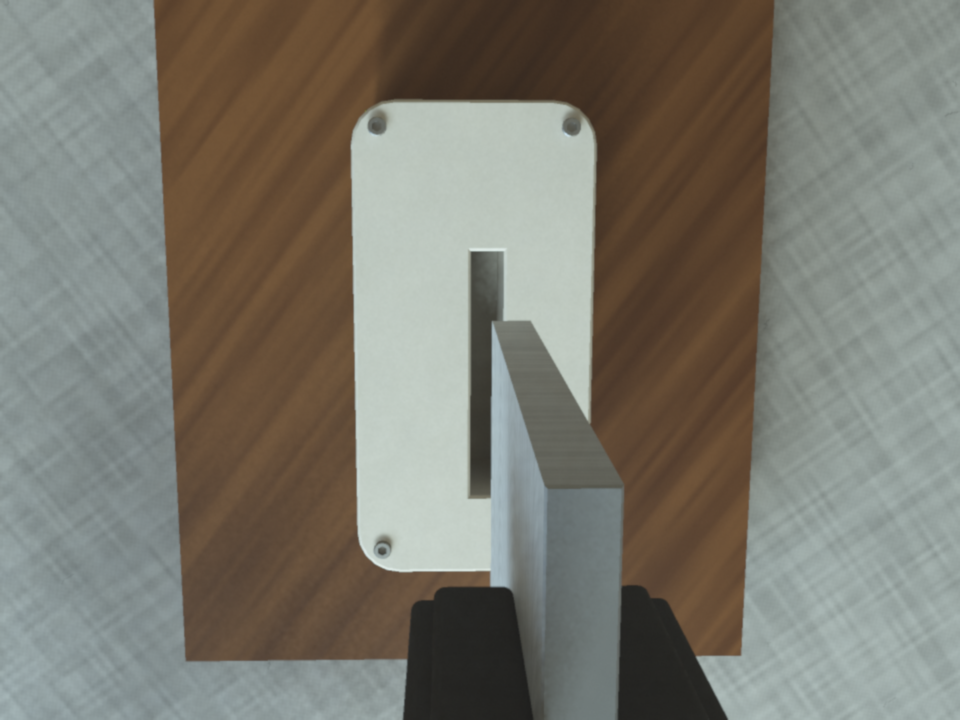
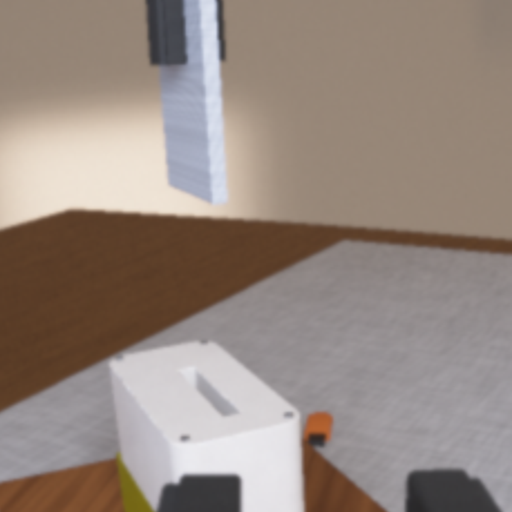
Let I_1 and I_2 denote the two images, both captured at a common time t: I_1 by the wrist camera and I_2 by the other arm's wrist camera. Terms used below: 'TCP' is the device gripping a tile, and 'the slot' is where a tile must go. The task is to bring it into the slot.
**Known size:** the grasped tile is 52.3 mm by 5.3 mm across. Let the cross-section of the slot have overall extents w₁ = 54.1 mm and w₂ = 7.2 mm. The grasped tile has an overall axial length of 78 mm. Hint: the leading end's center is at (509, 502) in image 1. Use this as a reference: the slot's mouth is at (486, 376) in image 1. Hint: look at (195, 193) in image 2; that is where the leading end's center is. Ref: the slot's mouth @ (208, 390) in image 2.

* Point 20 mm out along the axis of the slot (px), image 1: (490, 395)
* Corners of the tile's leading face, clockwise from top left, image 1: (492, 320), (530, 320), (526, 672), (490, 672)
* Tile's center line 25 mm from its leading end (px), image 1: (522, 566)
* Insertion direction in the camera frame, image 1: [-0.03, -0.18, 0.98]
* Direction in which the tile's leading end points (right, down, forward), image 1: [-0.03, -0.18, 0.98]
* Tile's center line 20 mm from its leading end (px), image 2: (191, 140)
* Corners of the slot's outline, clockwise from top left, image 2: (178, 370), (194, 367), (241, 412), (224, 416)
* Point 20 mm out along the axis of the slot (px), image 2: (204, 343)
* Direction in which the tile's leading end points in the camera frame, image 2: [0.05, 0.96, 0.28]
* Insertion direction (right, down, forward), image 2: [0.05, 0.96, 0.28]
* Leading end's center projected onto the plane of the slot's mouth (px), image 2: (210, 392)
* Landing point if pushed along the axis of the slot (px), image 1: (487, 387)
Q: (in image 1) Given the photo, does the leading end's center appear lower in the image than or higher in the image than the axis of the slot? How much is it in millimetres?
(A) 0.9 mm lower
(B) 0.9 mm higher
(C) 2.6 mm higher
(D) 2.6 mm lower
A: D
